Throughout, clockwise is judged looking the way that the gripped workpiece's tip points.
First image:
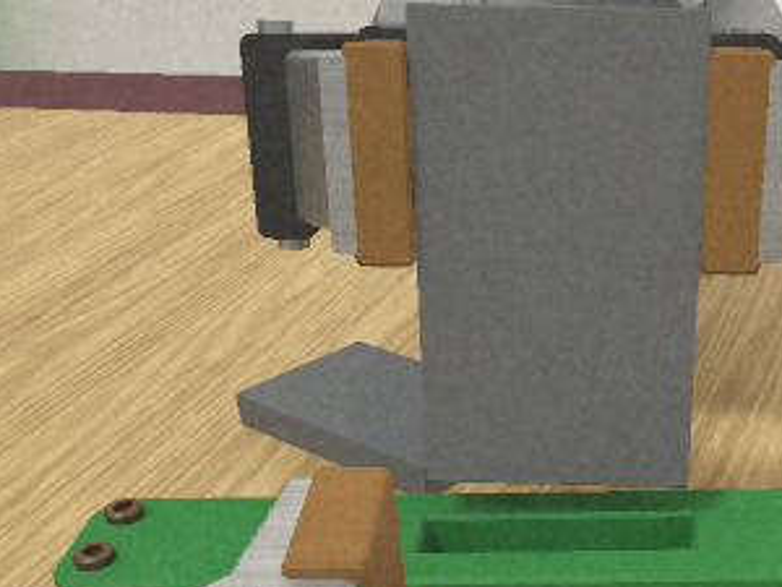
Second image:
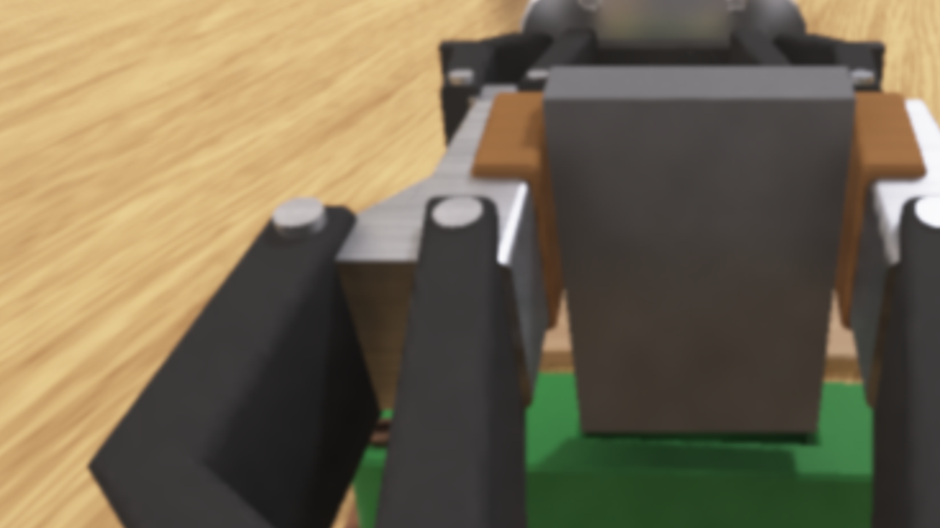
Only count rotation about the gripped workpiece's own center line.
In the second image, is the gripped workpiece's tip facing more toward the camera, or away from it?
away

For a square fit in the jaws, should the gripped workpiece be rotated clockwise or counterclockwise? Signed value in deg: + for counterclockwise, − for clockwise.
0
